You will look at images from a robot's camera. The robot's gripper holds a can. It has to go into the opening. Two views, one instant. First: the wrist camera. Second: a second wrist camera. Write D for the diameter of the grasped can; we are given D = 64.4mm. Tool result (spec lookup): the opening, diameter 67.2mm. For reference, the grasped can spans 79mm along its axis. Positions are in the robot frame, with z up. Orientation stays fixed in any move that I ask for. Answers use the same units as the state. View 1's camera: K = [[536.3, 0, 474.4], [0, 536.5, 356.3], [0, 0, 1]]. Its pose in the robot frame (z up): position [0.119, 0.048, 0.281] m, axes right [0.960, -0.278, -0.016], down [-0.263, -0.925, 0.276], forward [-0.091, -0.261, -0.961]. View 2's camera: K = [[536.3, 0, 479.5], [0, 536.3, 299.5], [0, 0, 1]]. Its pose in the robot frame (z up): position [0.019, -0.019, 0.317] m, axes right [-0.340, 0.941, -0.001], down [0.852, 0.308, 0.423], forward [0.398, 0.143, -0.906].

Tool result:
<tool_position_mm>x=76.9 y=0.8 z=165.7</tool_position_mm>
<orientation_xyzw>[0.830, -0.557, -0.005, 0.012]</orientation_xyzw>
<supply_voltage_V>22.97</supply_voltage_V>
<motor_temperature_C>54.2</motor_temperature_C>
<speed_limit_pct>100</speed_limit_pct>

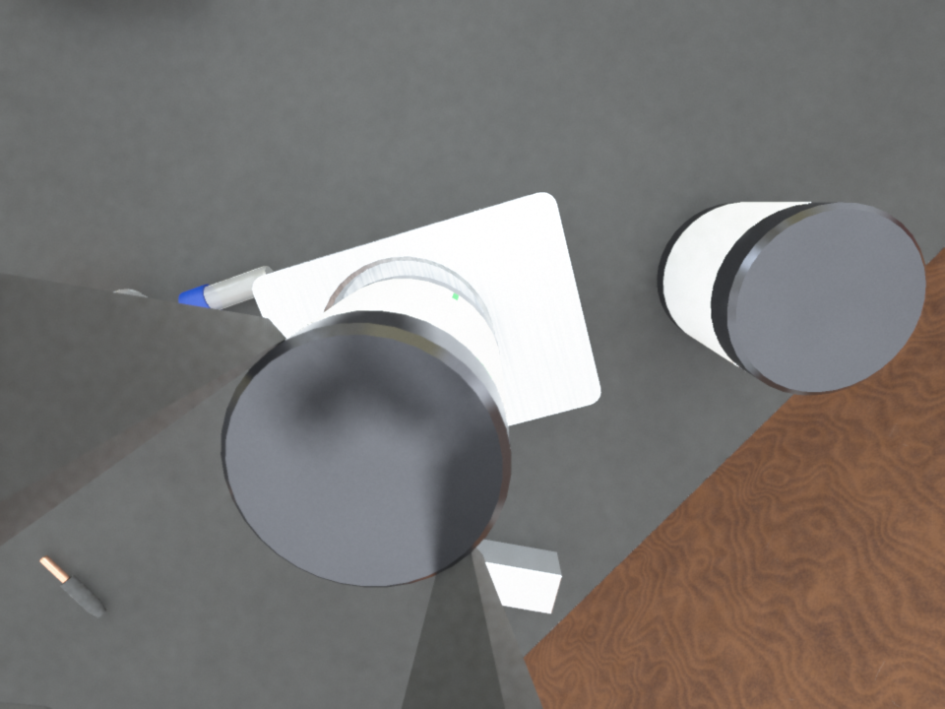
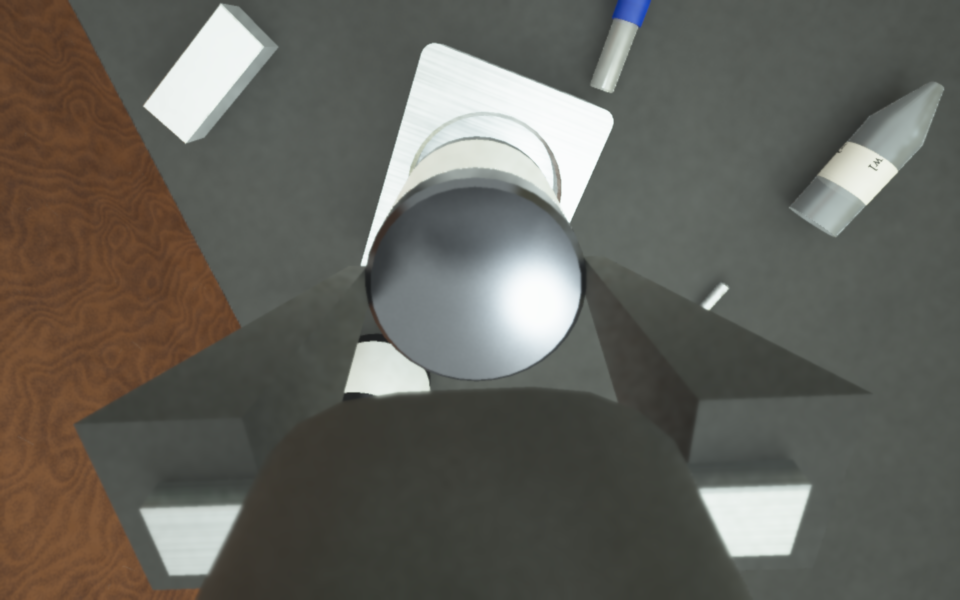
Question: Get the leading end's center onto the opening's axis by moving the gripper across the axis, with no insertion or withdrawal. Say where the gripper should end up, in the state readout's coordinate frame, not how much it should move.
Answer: x=72.7 y=2.7 z=165.7
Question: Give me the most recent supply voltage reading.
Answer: 22.97 V
